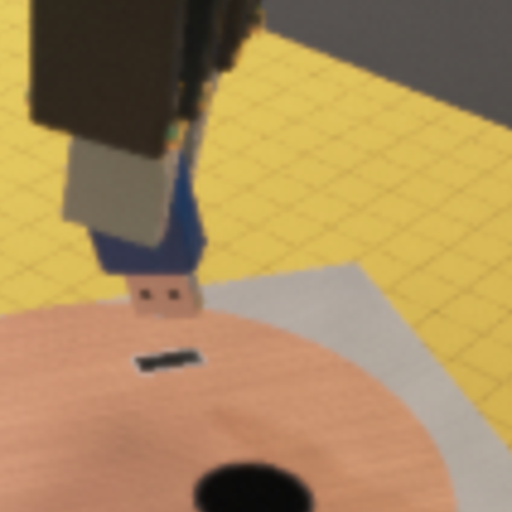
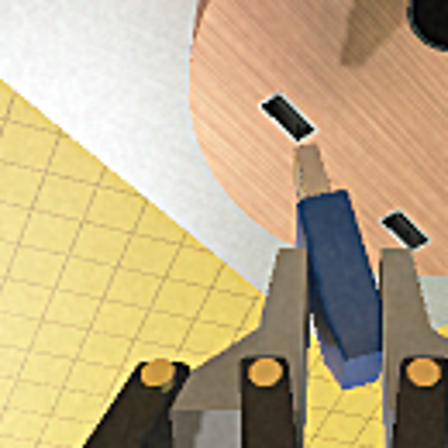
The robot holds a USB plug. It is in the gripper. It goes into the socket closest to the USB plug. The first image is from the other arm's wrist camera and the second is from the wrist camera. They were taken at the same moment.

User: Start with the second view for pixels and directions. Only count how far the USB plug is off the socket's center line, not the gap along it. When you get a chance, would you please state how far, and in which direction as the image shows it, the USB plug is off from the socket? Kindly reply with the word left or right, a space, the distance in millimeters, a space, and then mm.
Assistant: right 3 mm

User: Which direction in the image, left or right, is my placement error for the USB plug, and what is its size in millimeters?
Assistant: Right, 3 mm

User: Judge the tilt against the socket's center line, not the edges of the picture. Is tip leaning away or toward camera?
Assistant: toward

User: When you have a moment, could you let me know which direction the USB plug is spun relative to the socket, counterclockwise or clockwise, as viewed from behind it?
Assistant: Clockwise

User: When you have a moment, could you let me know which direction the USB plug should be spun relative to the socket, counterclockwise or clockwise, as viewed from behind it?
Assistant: Counterclockwise

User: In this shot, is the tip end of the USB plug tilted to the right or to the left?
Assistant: It's tilted to the left.

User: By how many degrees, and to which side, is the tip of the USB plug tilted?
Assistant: 11° to the left

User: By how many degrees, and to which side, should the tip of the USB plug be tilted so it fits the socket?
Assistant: 11° to the right
